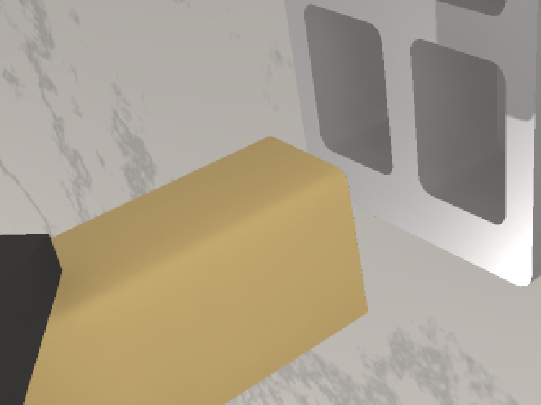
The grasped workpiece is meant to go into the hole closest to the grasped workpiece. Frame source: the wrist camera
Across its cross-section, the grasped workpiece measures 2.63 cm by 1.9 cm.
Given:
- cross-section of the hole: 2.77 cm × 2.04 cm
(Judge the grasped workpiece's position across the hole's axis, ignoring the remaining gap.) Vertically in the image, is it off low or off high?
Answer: Low
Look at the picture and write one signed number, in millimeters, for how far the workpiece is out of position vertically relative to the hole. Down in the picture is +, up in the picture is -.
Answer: +3.1 mm
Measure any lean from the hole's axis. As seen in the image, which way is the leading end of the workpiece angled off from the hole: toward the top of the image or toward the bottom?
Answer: top
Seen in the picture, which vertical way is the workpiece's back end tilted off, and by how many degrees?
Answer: Down, 2°
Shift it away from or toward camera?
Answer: Toward
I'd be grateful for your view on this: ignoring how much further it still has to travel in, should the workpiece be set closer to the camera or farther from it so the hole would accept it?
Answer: closer
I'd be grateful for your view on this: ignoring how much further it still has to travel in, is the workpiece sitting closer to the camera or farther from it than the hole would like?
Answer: farther
